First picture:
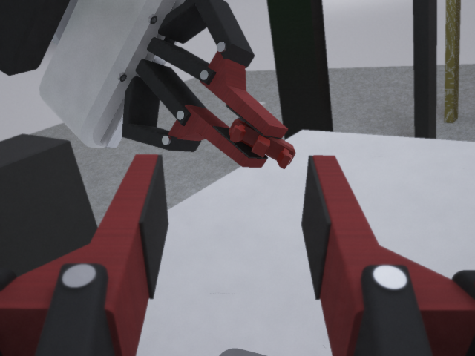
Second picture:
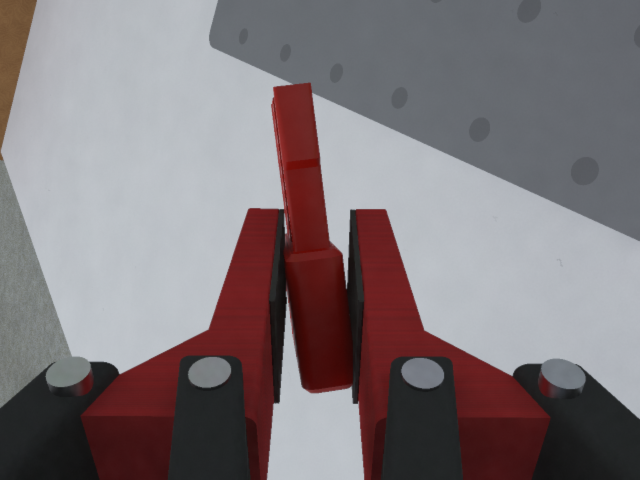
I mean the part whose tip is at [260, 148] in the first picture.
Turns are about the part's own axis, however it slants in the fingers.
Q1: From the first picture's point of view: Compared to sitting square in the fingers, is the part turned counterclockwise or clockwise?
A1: Counterclockwise
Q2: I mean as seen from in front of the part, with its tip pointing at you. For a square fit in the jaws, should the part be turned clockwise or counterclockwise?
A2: Clockwise
